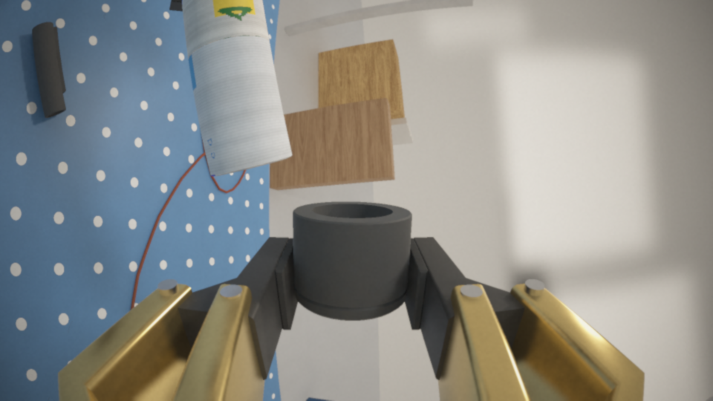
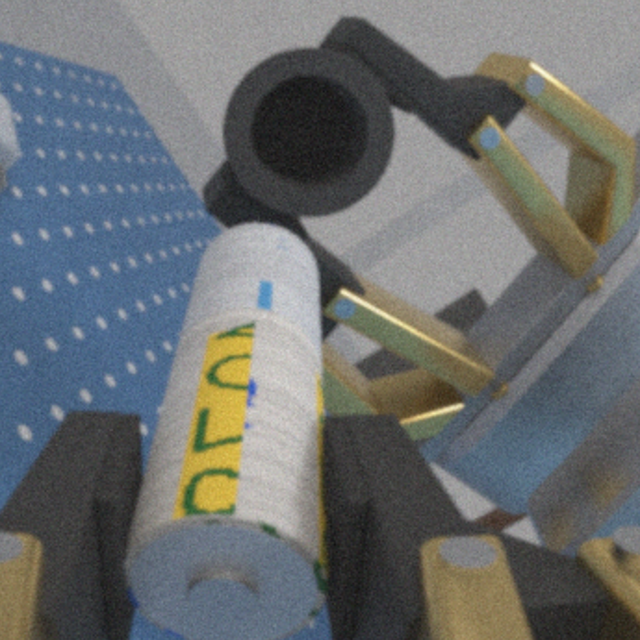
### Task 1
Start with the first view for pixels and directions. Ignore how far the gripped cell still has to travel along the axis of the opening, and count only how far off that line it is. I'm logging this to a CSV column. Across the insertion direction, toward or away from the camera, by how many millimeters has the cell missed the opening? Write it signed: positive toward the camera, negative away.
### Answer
3.8
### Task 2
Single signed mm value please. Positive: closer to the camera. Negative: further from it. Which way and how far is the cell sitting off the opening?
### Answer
3.8
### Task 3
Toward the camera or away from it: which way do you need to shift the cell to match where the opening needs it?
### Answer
Away
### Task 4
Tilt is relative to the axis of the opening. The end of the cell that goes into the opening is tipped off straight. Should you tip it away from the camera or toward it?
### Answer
toward
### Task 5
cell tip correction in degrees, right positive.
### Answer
-13
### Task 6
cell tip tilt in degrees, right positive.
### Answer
13
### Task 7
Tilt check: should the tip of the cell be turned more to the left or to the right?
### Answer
left
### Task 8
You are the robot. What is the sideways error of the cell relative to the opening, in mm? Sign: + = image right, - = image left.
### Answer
-26.2 mm
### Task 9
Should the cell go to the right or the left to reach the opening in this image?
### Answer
The right
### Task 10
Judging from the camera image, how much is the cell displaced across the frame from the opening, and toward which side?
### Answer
26.2 mm toward the left
